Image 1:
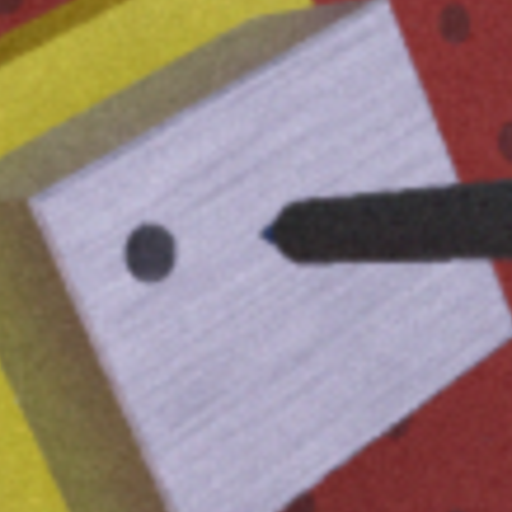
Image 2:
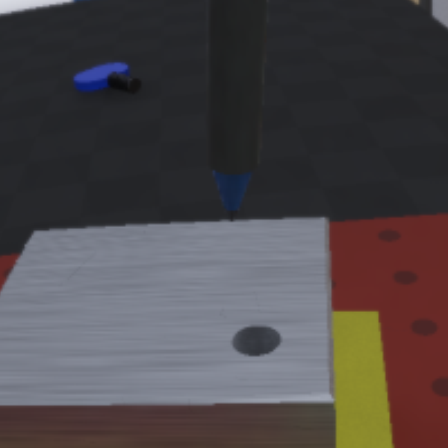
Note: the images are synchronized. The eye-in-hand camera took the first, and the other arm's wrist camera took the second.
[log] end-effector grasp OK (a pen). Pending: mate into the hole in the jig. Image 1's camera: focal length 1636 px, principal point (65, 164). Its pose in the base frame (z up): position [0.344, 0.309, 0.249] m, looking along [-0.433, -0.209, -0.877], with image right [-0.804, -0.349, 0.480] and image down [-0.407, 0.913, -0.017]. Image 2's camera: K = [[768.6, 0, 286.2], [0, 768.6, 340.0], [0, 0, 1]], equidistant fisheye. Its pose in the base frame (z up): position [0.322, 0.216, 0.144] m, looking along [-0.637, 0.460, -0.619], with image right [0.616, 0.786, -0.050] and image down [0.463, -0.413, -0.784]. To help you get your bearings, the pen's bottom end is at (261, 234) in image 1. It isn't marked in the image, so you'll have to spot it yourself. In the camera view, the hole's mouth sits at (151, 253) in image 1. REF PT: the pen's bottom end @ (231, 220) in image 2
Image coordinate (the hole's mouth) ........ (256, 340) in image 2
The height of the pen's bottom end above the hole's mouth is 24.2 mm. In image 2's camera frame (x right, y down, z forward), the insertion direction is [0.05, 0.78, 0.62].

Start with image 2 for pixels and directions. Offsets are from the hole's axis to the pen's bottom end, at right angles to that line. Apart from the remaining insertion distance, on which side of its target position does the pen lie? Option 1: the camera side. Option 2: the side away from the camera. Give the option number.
1
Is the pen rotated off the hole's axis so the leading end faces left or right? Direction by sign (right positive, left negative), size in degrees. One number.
-6
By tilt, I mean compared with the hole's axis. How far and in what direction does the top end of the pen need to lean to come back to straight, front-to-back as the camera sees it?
7° away from the camera
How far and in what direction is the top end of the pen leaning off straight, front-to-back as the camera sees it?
7° toward the camera
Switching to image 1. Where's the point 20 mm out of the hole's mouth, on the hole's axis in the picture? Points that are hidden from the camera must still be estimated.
(238, 258)
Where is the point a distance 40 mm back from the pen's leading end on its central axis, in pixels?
(449, 223)
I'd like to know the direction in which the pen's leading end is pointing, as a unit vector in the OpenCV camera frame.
[-0.34, 0.07, 0.94]
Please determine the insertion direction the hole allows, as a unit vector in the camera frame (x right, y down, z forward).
[-0.48, 0.02, 0.88]
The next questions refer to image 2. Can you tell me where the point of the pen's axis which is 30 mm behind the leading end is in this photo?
(236, 28)
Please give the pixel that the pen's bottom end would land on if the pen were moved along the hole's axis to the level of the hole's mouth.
(245, 349)
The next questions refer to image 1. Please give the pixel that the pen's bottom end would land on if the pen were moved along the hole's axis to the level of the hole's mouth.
(153, 230)
